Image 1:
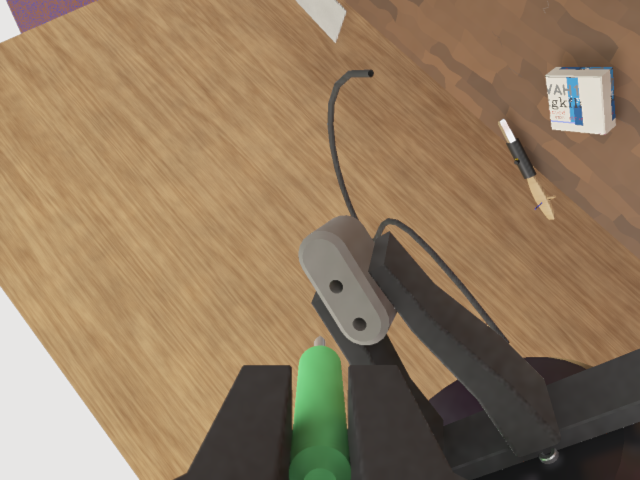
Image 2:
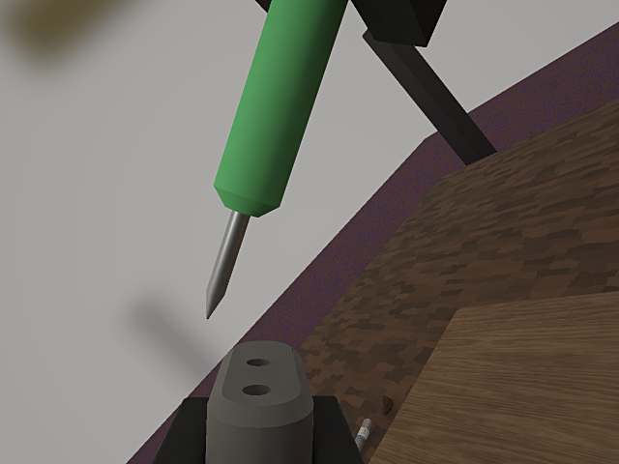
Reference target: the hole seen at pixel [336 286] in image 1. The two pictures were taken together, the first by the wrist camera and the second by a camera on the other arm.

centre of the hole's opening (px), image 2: [258, 362]
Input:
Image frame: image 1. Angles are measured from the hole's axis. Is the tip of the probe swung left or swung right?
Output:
It's swung left.
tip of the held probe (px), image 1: [320, 336]
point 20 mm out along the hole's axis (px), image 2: [262, 223]
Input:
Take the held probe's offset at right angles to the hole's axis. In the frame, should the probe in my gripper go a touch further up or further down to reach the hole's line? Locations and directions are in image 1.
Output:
up
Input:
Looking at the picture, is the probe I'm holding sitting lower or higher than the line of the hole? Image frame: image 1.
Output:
lower
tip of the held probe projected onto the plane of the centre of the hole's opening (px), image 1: [329, 323]
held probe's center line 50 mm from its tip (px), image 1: [320, 468]
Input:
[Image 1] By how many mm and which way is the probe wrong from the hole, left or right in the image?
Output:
1.5 mm left
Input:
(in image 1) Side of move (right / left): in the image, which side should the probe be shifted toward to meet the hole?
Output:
Right
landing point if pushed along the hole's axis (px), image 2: [205, 380]
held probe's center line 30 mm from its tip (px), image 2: [283, 85]
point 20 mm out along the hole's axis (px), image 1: [308, 317]
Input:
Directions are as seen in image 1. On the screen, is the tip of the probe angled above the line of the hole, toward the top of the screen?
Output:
No
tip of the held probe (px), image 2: [207, 318]
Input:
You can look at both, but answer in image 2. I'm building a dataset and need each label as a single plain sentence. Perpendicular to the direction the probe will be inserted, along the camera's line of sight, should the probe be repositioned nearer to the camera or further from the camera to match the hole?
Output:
It should be repositioned further from the camera.
